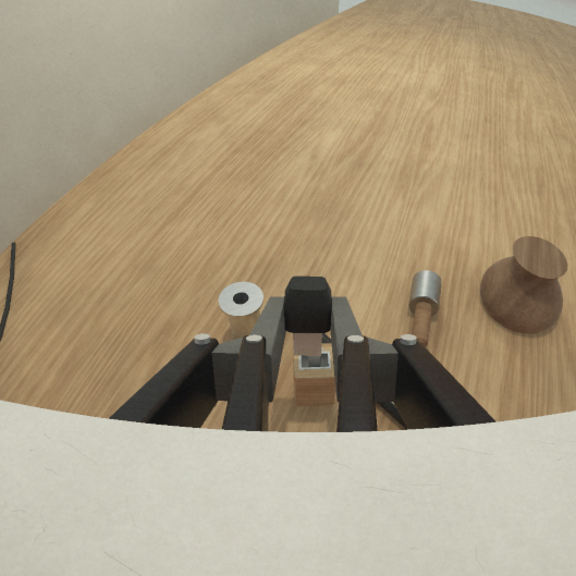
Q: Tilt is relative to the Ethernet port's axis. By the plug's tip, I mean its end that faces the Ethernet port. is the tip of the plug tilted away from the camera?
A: no
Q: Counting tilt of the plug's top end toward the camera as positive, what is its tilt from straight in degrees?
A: -13°
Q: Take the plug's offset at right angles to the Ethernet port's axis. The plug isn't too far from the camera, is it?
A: No, it isn't.
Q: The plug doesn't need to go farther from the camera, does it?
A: Yes, it does.
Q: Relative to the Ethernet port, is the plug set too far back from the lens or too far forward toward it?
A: Too far forward toward the lens, 4.3 mm.
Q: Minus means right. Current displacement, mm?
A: 3.1 mm
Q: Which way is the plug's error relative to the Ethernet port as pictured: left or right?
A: Left
